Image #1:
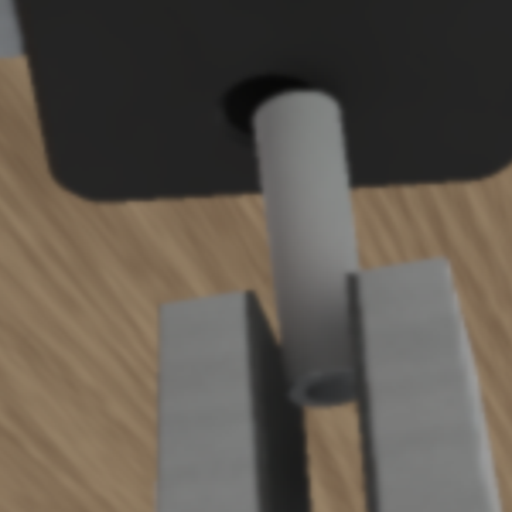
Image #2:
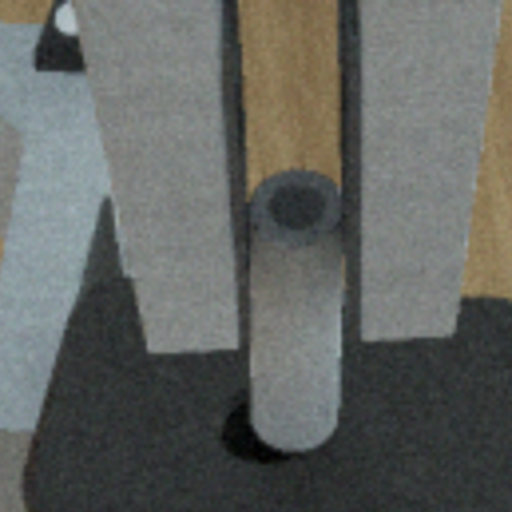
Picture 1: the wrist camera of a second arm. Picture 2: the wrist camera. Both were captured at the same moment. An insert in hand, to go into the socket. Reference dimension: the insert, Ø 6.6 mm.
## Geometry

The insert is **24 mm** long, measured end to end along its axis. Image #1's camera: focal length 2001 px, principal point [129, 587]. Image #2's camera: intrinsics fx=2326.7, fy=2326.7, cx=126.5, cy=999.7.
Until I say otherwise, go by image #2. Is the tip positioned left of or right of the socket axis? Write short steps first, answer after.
Tip at [294, 414], socket at [267, 423]
Gap along the axis ≈ 0.7 mm
Pushed straight in, it lands at [295, 421]
Its miss has a component of 27.4 px right
Scale that way ≈ 13.03 px/mm
Offset = 27.4 / 13.03 = 2.1 mm
=> Right
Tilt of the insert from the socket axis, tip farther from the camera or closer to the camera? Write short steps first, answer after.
Tip at [294, 414]
20 mm back along its center line: [296, 241]
If it were straight, that would be at [285, 200]
The difference has a component of 36.9 px closer to the camera
At about 9.65 px/mm, that's 36.9 / 9.65 = 3.8 mm
Its rear end leans asin(3.8 / 20) = 11° that way, so its tip points farther from the camera
=> Farther
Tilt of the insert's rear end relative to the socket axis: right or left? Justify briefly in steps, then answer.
Tip at [294, 414]
20 mm back along its center line: [296, 241]
If it were straight, that would be at [285, 200]
The difference has a component of 9.2 px right
At about 14.53 px/mm, that's 9.2 / 14.53 = 0.6 mm
Its rear end leans asin(0.6 / 20) = 2° that way, so its tip points left
=> Right
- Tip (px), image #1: [296, 115]
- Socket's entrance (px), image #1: [269, 112]
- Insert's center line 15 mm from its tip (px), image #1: [317, 287]
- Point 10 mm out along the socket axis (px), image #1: [273, 212]
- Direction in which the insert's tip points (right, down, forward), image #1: [-0.08, -0.94, 0.32]
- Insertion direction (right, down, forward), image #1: [0.01, -0.88, 0.48]
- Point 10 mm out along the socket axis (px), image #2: [261, 322]
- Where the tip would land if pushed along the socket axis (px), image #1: [296, 108]
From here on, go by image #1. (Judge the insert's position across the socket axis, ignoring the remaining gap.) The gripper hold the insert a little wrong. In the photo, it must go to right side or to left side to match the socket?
Left side
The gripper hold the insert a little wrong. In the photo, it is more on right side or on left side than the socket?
Right side
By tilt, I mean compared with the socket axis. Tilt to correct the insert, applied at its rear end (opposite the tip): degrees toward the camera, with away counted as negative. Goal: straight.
10°
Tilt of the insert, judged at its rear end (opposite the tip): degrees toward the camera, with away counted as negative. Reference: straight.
-10°
